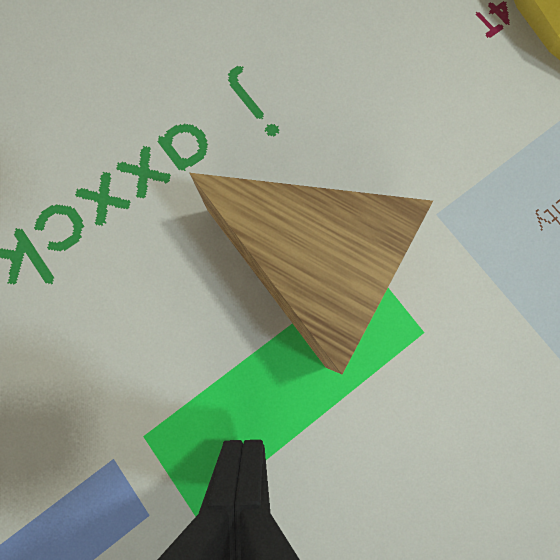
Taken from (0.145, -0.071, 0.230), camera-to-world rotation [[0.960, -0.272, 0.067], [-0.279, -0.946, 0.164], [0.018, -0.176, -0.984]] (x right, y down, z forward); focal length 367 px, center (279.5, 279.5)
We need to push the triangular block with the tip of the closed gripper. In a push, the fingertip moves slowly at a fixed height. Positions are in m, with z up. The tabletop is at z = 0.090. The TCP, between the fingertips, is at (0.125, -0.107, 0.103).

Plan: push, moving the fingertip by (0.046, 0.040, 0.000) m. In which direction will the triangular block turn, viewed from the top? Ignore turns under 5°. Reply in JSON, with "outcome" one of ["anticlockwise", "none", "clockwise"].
{"outcome": "anticlockwise"}

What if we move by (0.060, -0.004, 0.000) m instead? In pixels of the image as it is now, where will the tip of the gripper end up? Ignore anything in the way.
(422, 430)

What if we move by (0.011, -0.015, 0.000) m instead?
(289, 512)

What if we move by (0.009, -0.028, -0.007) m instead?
(294, 544)

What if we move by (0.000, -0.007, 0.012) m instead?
(247, 515)
